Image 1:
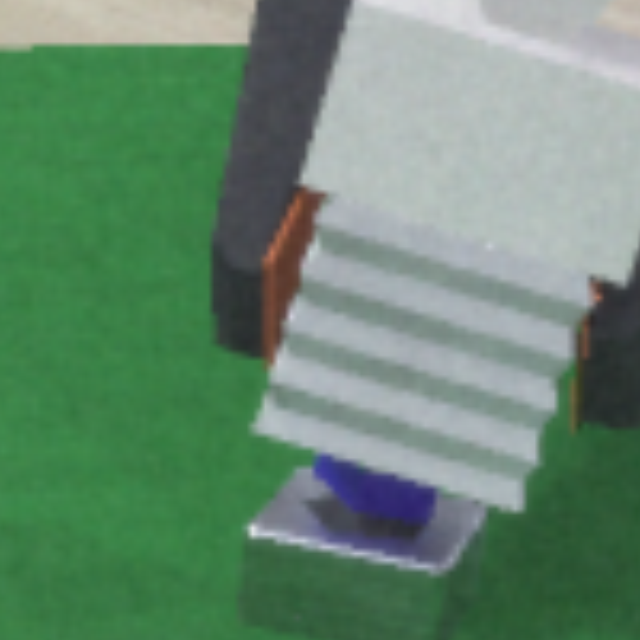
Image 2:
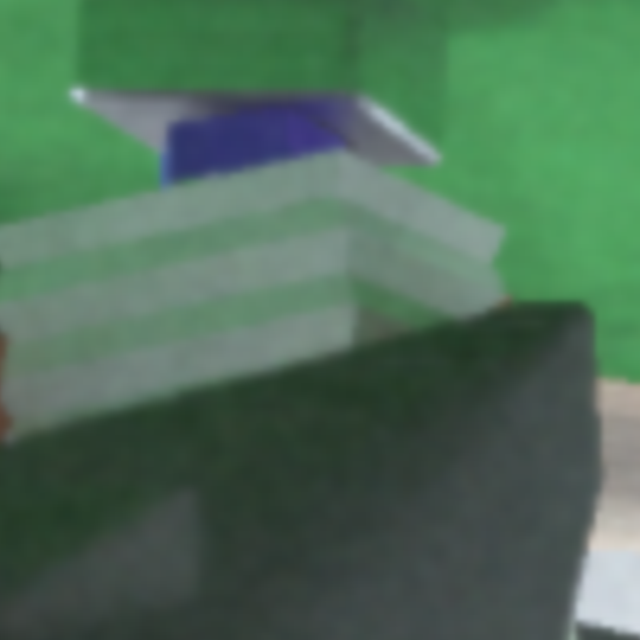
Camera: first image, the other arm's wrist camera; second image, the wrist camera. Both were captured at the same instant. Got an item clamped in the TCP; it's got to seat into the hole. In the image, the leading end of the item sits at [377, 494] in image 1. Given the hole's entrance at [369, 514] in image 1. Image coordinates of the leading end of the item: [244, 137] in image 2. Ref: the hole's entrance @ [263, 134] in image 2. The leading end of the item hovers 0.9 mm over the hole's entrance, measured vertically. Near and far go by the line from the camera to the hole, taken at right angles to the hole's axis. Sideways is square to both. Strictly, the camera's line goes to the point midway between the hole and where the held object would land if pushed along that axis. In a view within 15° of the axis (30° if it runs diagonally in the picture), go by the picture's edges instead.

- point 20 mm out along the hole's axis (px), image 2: [240, 462]
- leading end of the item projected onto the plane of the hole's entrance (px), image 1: [376, 504]
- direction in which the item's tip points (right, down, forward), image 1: [-0.29, 0.89, 0.35]
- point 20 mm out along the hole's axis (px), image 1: [398, 280]
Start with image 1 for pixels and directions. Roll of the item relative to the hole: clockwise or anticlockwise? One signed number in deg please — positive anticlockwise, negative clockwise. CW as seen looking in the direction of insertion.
10.0
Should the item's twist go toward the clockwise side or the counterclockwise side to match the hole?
clockwise
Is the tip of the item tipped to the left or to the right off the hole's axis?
left
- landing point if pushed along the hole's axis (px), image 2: [246, 123]
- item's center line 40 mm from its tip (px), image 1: [523, 35]
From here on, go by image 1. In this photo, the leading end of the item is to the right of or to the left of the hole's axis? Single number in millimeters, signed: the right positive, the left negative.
0.4
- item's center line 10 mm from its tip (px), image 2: [260, 298]
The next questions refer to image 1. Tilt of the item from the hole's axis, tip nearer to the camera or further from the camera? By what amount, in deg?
further, 0.5°
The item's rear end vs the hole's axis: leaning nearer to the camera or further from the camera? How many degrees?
nearer, 0.5°
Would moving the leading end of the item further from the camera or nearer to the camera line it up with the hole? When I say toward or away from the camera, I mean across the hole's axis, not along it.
nearer
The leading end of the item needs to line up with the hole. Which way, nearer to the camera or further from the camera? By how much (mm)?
nearer, 2.5 mm
